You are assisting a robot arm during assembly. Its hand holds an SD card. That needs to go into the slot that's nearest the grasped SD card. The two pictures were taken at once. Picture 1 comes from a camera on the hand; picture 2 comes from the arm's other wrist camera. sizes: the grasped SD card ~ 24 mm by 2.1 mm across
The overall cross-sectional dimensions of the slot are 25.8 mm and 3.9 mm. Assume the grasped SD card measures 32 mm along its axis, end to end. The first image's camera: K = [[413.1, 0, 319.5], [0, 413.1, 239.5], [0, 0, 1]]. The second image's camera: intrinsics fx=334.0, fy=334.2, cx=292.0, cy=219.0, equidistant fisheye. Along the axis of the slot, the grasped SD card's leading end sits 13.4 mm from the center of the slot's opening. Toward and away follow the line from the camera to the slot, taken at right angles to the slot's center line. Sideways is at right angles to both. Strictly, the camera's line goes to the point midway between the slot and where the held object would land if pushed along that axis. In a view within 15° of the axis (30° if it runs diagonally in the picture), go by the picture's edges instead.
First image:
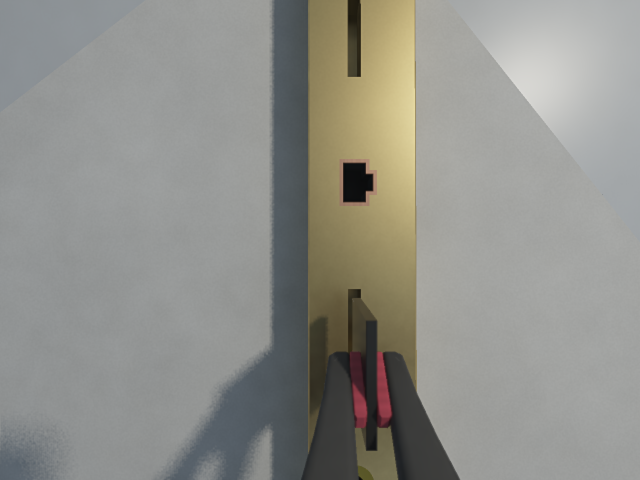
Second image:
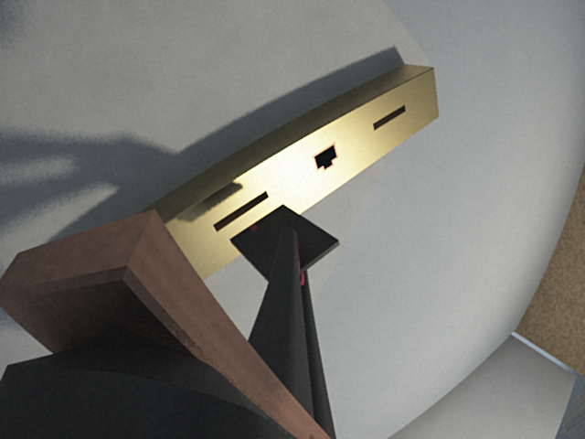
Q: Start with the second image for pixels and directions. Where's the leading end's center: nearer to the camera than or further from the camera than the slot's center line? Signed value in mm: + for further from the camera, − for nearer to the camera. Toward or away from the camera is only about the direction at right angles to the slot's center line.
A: -1

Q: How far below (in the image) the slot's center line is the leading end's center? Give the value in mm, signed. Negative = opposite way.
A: 0
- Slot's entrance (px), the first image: [354, 332]
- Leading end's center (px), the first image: [356, 343]
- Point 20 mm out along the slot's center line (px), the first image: [361, 350]
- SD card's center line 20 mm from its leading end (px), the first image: [364, 366]
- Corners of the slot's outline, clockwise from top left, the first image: [347, 289], [361, 289], [361, 377], [348, 377]
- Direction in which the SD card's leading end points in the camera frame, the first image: [0.00, 0.01, 1.00]
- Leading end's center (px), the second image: [257, 222]
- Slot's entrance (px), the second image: [241, 210]
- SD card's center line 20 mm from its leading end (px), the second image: [287, 247]
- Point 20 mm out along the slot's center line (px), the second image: [267, 231]
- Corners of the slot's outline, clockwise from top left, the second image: [212, 224], [266, 189], [269, 197], [216, 232]
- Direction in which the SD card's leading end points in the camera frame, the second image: [-0.55, -0.38, 0.74]
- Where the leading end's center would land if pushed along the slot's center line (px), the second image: [241, 209]
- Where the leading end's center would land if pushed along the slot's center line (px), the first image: [352, 333]
